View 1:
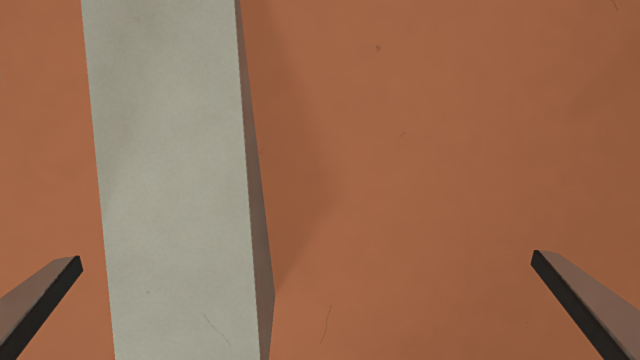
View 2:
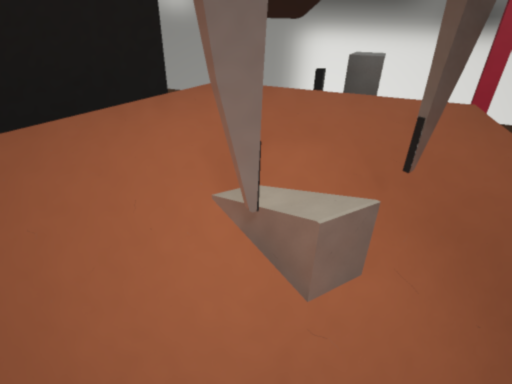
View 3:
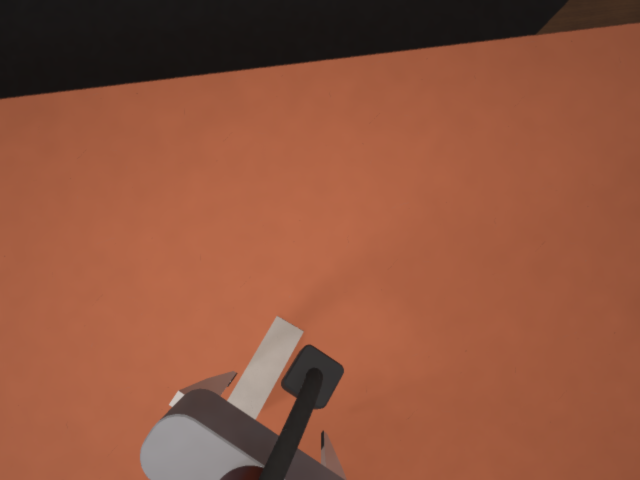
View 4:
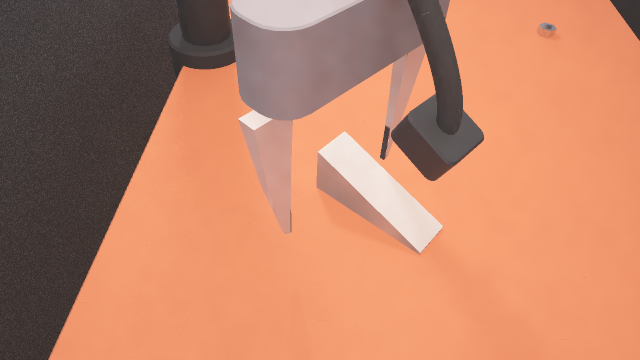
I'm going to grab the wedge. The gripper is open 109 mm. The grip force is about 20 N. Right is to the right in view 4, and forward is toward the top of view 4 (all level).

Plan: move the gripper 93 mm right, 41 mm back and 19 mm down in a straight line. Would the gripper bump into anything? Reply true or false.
false
